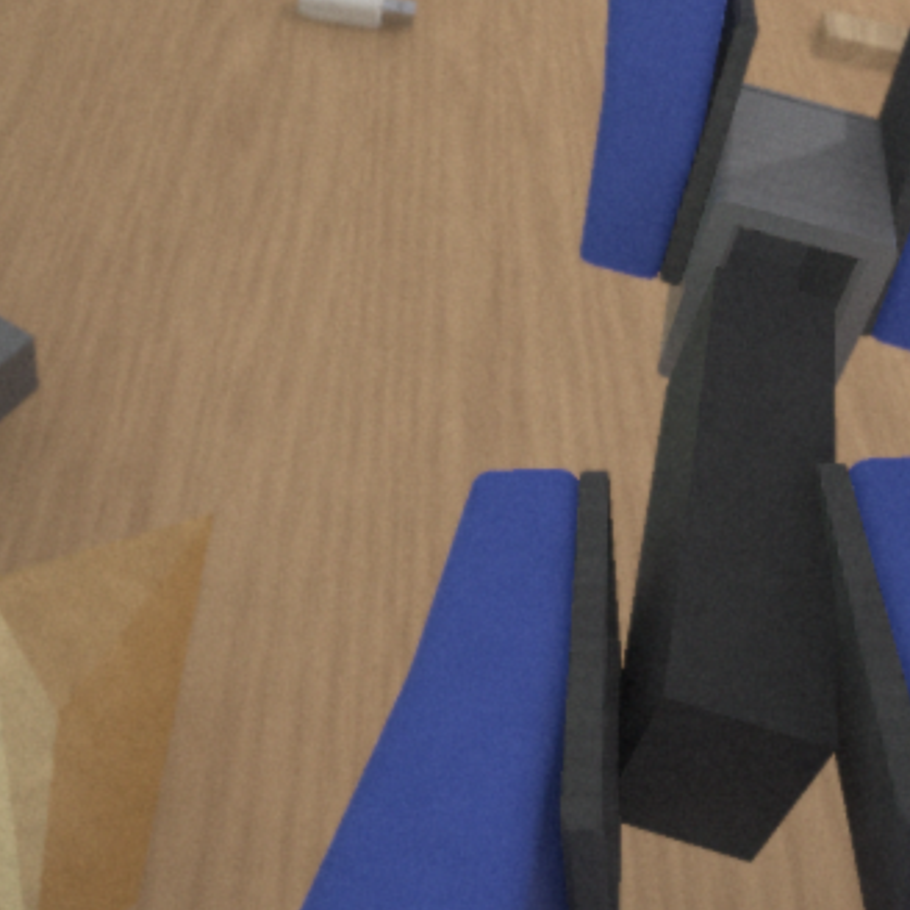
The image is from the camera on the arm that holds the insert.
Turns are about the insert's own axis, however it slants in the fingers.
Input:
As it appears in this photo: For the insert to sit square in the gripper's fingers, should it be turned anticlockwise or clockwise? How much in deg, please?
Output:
anticlockwise, 17.4°
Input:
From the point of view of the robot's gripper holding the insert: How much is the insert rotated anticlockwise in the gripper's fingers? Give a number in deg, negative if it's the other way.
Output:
-17.4
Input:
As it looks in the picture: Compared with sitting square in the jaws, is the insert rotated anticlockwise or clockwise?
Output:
clockwise
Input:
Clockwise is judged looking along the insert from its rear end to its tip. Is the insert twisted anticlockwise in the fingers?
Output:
no
